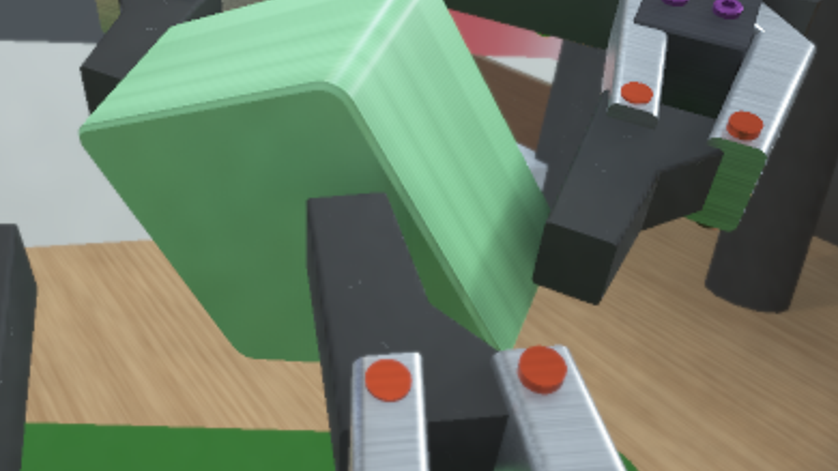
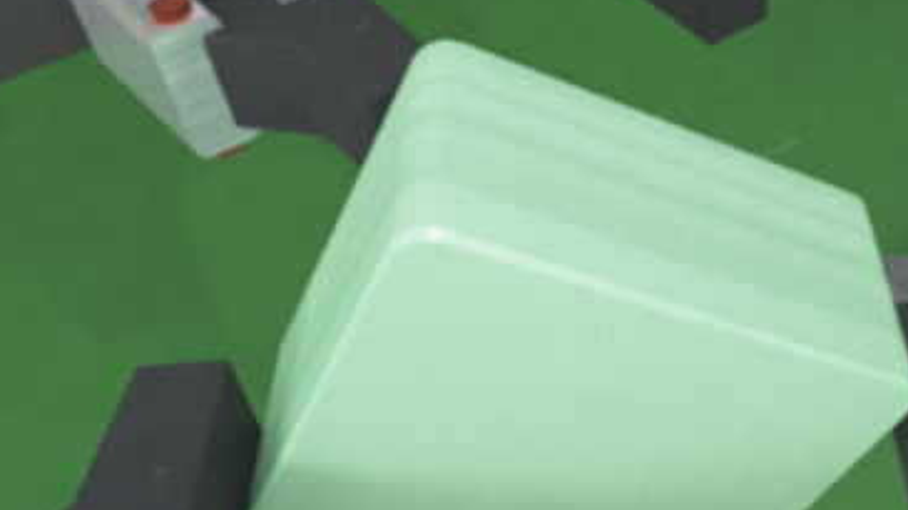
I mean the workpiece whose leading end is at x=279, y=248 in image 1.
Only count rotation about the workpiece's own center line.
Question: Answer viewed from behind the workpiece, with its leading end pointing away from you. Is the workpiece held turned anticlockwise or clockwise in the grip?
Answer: Clockwise

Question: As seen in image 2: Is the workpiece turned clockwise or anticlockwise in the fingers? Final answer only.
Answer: Clockwise

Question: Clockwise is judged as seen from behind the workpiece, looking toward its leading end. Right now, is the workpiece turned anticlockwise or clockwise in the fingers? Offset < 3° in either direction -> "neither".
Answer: Clockwise

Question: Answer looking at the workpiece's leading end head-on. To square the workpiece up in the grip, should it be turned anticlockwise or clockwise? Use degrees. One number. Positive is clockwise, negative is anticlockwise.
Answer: 31
